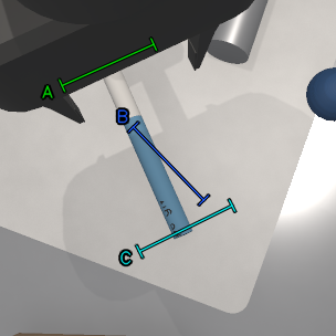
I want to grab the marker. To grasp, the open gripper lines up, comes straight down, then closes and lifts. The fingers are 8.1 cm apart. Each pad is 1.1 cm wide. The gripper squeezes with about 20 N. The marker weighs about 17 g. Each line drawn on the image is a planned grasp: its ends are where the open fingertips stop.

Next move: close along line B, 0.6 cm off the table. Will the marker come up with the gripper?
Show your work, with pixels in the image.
Open fingertips: (133, 127) and (203, 200)
Way in: a finger hits the marker at (133, 122).
Answer: No.
